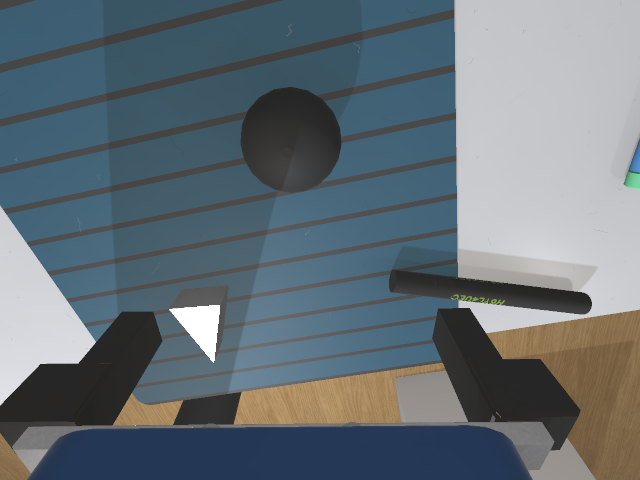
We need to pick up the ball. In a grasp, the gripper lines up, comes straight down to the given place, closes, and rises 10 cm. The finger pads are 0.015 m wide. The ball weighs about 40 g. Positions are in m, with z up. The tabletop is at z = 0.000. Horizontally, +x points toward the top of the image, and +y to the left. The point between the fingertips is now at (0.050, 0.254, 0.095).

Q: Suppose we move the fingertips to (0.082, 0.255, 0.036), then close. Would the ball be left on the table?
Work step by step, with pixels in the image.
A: Open fingertips: (193, 199) and (405, 197)
Their height above the table: 0.036 m
Way in: clear.
The fingers overlap it by 0.006 m from their tips.
They only catch its edge, so the first finger pushes it aside.
Answer: Yes.

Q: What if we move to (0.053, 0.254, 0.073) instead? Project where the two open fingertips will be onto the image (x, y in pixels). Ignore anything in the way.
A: (179, 287) and (419, 284)

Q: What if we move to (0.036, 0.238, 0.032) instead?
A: (238, 270) and (423, 268)

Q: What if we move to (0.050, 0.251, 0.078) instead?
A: (182, 299) and (429, 297)
